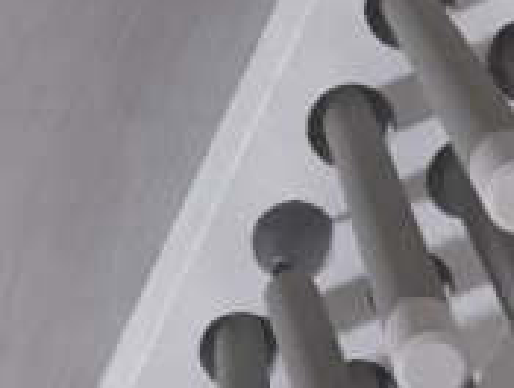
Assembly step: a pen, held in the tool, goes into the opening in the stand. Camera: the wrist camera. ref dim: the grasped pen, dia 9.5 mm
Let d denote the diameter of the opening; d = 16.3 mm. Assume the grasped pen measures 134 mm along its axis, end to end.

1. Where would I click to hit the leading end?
(278, 258)
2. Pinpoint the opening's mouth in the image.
(294, 241)
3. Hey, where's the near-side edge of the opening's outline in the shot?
(287, 200)
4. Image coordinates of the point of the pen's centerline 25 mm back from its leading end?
(297, 314)
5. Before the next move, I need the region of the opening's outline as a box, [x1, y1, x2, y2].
[251, 200, 338, 282]
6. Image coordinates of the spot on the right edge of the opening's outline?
(338, 234)
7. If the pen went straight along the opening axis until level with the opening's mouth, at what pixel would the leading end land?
(276, 245)
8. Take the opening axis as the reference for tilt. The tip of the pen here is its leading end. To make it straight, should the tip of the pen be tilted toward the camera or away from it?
The tip should be tilted 3° away from the camera.
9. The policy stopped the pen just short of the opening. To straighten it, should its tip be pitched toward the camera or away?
Its tip should be pitched away from the camera.
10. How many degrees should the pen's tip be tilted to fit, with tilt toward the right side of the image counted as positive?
4°
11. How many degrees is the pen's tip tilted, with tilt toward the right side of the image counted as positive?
-4°
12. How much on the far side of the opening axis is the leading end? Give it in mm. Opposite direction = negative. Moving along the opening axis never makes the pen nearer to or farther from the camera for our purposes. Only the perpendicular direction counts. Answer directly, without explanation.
0.1
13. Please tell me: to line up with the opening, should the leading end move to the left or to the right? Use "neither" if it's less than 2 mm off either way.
Right
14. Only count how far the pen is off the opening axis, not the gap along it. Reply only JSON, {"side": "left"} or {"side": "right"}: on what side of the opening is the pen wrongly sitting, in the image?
{"side": "left"}
